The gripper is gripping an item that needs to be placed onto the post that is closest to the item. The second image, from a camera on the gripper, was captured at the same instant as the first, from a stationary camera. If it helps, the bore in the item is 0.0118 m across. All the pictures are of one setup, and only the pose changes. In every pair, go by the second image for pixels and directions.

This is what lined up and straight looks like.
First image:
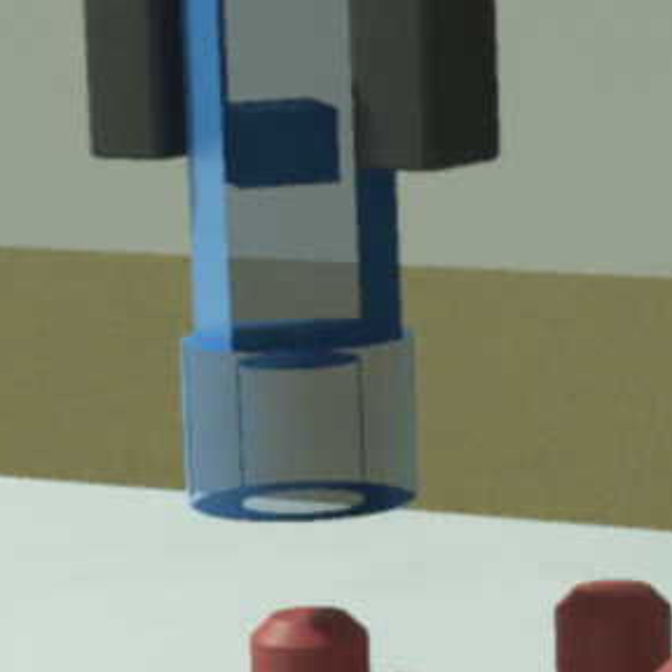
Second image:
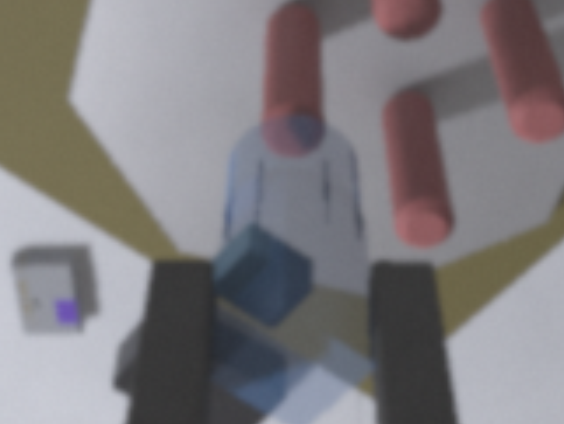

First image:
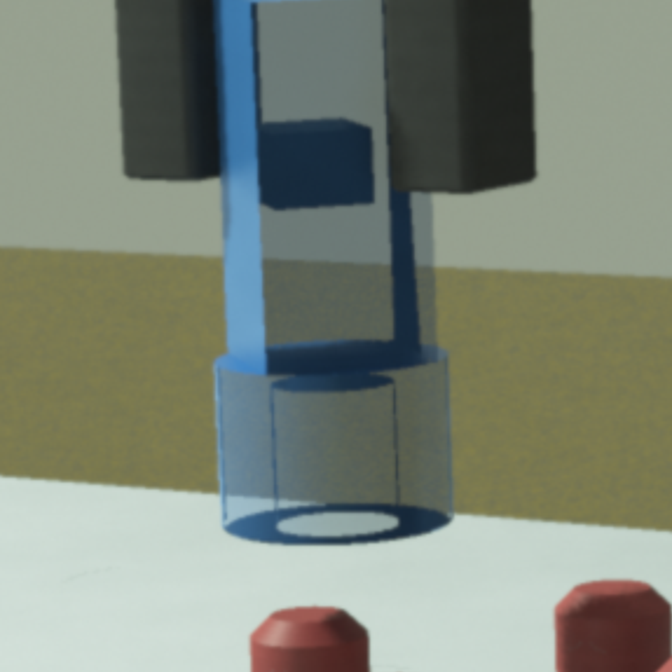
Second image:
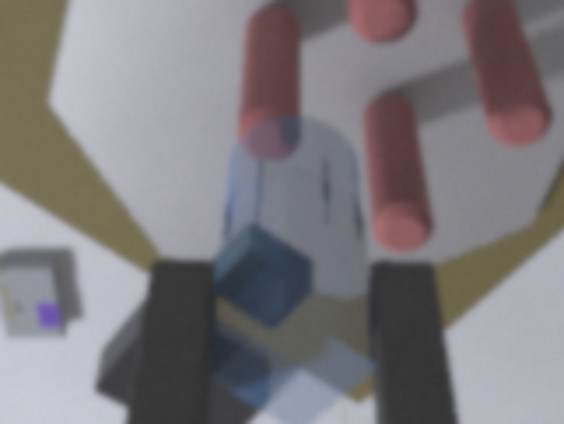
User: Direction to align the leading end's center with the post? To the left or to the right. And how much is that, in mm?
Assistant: Left, 4.2 mm

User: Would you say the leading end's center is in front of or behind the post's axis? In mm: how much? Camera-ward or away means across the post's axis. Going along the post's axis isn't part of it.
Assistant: Behind, 0.2 mm
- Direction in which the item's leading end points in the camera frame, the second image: [0.01, -0.56, 0.83]

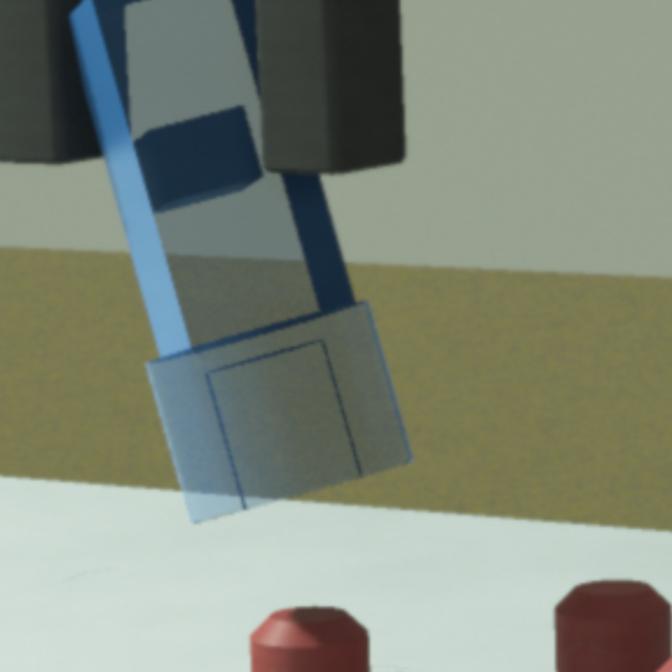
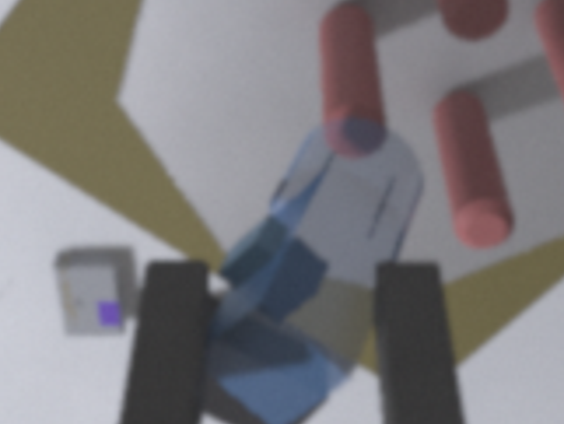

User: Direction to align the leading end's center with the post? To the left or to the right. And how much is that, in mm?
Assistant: 0.0 mm

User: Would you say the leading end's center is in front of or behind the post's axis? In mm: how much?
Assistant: 0.0 mm
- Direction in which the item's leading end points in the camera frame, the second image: [0.29, -0.54, 0.79]

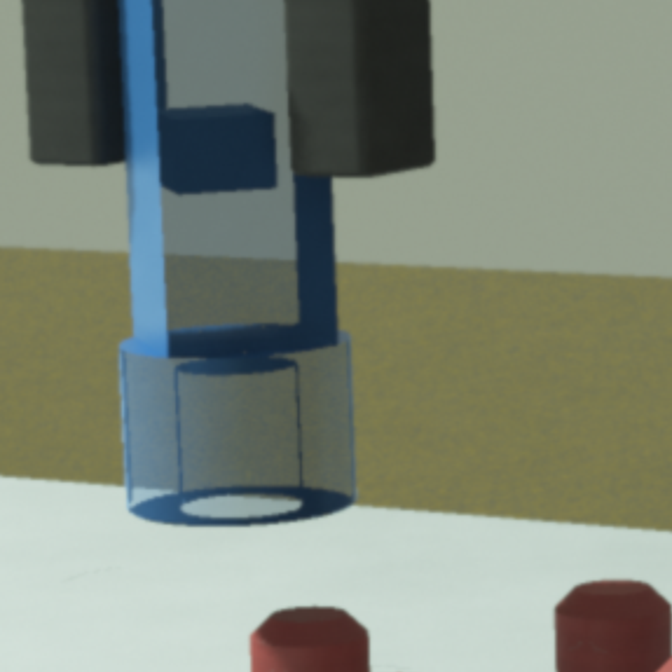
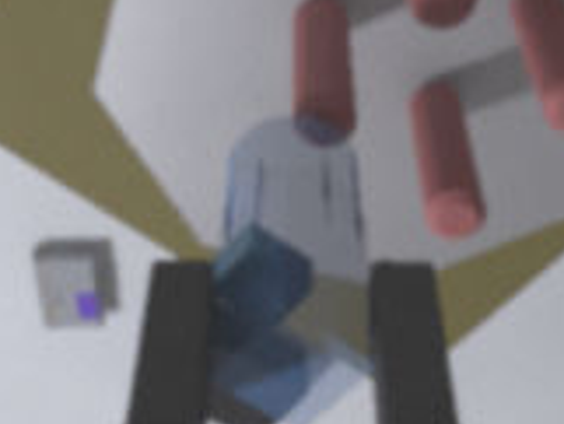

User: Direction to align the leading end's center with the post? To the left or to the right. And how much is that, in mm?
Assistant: Right, 5.7 mm

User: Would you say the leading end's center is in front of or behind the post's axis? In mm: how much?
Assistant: Behind, 2.3 mm
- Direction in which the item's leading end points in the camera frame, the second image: [0.01, -0.56, 0.83]

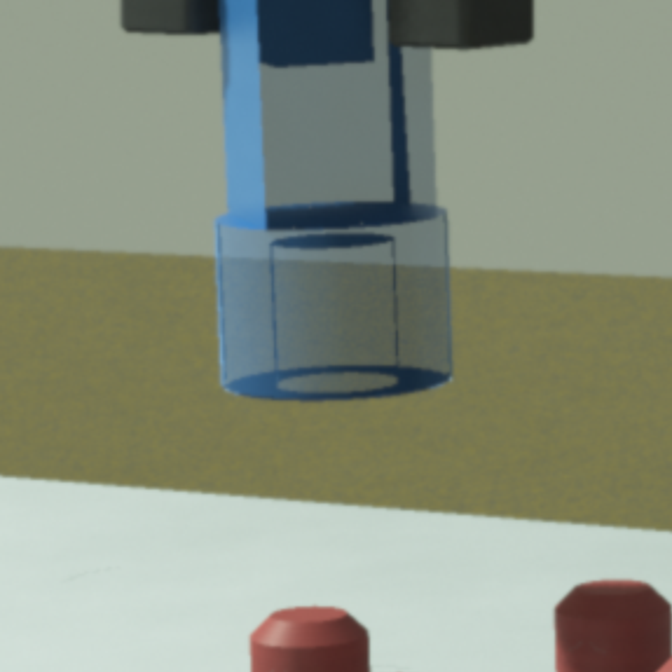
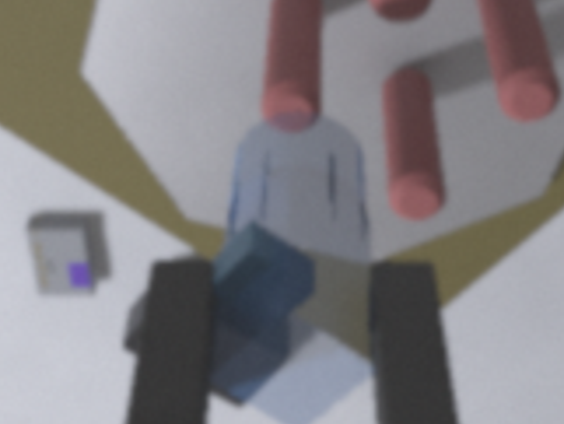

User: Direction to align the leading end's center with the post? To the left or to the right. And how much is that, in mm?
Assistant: Left, 1.9 mm

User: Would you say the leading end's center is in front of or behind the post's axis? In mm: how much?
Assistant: In front, 3.4 mm
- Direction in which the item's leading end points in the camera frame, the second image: [0.03, -0.58, 0.81]
